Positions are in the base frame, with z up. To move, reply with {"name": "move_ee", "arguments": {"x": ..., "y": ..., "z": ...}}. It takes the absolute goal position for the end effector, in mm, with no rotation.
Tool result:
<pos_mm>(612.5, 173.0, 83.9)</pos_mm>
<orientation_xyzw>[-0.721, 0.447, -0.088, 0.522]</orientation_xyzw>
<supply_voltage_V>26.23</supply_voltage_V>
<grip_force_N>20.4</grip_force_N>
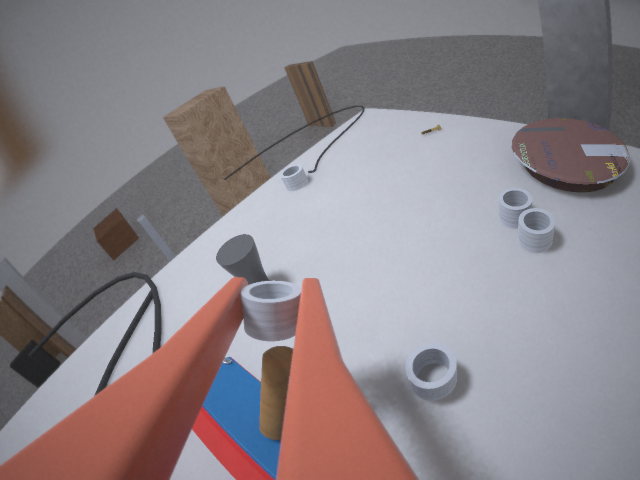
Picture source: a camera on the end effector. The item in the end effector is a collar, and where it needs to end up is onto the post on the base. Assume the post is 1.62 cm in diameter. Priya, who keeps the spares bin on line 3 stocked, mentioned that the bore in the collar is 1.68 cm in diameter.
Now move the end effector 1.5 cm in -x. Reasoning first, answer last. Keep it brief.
Now at (612.5, 173.0, 83.9)
Move by (-15.0, 0.0, 0.0)
x: 612.5 - 15.0 = 597.5
y: 173.0 + 0.0 = 173.0
z: 83.9 + 0.0 = 83.9
Final answer: {"name": "move_ee", "arguments": {"x": 597.5, "y": 173.0, "z": 83.9}}
